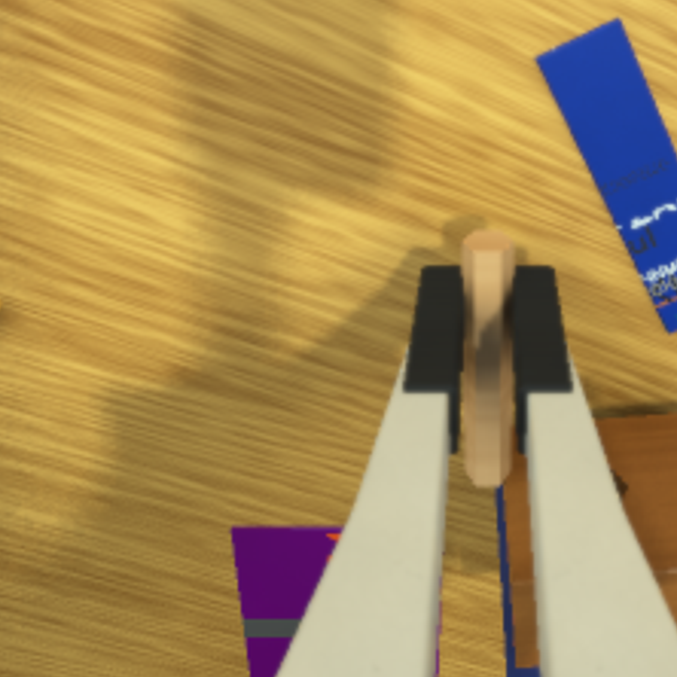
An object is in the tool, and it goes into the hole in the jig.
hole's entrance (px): [601, 487]
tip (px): [487, 471]
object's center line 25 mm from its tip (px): [487, 374]
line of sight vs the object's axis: 43°
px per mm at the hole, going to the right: 4.9
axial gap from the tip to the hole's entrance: 3 mm
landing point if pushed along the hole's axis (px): [488, 482]
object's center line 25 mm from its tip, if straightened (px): [481, 377]

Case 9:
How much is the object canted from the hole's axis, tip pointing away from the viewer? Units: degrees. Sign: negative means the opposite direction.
-2

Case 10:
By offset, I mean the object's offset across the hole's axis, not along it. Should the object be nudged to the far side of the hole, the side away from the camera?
No

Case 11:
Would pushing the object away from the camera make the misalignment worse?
Yes
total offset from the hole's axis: 23 mm
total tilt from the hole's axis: 3°
